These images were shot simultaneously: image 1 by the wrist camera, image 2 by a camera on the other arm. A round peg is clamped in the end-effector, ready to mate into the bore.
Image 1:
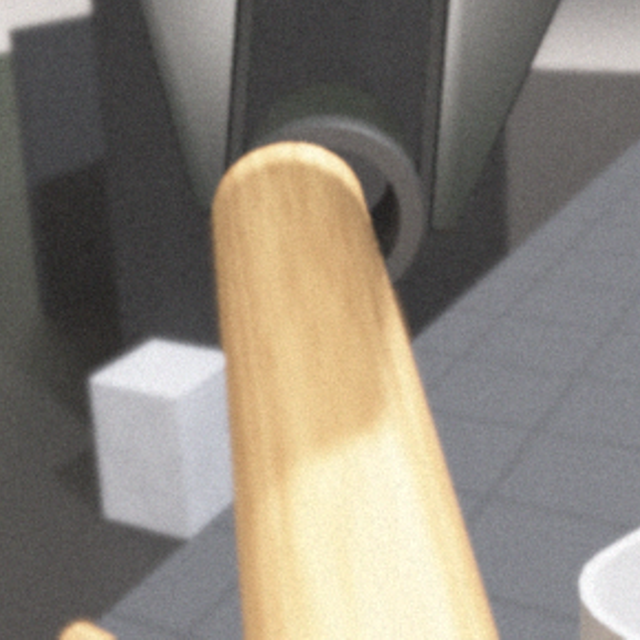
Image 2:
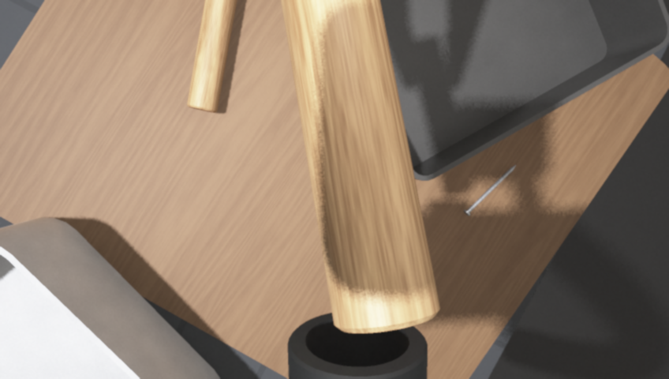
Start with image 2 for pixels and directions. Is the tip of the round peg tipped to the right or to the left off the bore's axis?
right
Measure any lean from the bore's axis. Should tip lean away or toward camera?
away
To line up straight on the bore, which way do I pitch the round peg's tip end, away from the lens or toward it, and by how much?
Away from the lens, 15°
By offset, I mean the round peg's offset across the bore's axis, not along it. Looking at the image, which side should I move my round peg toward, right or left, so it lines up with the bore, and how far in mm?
Left, 4.4 mm
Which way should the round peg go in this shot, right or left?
It should go left.
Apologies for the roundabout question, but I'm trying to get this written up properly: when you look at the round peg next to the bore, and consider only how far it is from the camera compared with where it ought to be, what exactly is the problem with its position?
It's too close to the camera
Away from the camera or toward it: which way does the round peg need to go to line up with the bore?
away
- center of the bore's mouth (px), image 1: (328, 219)
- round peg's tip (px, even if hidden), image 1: (287, 206)
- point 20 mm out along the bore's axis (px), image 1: (326, 276)
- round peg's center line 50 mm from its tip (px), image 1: (361, 600)
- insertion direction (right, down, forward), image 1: [0.00, -0.19, 0.98]
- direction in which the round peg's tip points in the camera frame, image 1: [-0.13, -0.45, 0.88]
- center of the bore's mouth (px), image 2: (356, 338)
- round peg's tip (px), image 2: (387, 320)
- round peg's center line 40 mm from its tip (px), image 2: (340, 58)
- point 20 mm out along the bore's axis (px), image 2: (356, 206)
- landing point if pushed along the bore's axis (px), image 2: (387, 344)
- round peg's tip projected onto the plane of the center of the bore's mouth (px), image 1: (288, 198)
